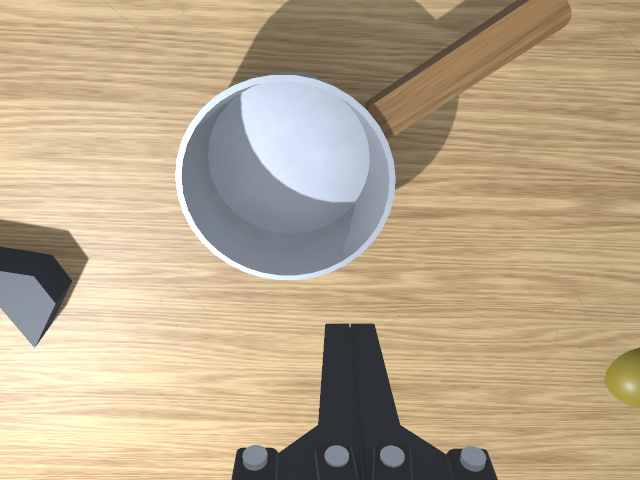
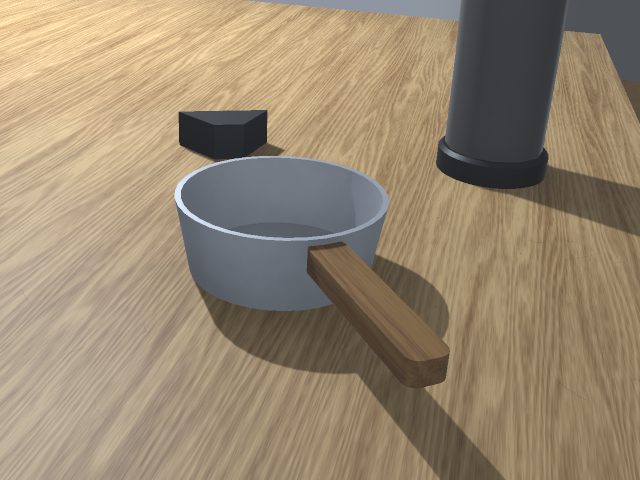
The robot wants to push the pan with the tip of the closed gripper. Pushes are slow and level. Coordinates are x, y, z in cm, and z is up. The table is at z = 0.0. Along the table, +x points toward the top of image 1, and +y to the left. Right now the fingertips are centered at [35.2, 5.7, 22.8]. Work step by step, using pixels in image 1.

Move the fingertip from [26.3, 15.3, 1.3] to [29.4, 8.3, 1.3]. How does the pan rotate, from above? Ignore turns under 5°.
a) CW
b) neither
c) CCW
Center of mass: [299, 161]
Path: [188, 256] to [288, 216]
Looking along the push, its line passes 3.4 cm right of the center of mass.
Pushing on the right turns it counterclockwise.
Answer: c
